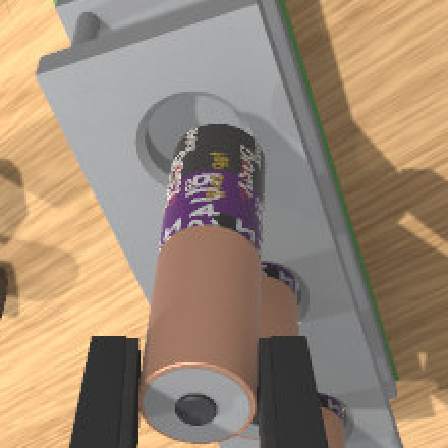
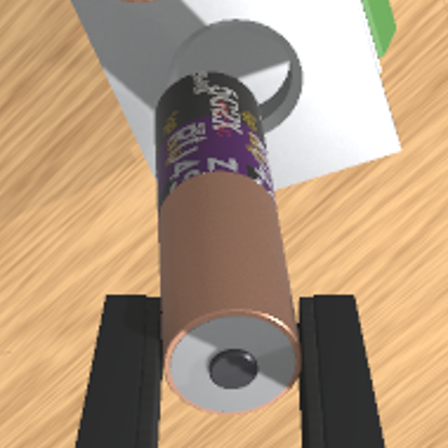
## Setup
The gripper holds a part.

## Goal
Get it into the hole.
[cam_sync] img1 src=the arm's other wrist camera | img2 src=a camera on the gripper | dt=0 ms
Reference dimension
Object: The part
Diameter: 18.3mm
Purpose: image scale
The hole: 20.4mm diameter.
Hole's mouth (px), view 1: (194, 144)
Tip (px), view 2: (207, 119)
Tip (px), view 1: (218, 163)
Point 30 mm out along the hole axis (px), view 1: (188, 232)
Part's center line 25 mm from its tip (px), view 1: (211, 243)
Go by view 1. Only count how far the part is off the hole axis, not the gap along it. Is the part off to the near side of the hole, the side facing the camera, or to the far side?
near
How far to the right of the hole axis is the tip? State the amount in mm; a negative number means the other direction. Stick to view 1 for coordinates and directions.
+5
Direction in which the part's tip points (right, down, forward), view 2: [-0.07, -0.65, 0.76]
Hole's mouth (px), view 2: (235, 82)
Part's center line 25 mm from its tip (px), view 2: (215, 198)
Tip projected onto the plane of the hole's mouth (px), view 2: (206, 91)
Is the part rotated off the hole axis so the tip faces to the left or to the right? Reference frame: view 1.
Right
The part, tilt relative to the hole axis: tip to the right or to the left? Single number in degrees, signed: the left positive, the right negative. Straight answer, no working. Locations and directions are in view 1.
-2
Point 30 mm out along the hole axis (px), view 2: (241, 176)
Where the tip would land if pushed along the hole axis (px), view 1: (219, 137)
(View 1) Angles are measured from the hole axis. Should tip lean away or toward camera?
away
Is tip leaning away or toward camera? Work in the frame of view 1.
toward
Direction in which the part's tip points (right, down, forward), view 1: [0.07, -0.72, 0.69]
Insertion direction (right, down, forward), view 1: [0.03, -0.70, 0.71]
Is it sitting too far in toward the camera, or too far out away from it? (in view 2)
Too far out away from it
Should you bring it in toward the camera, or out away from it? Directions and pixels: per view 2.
In toward the camera
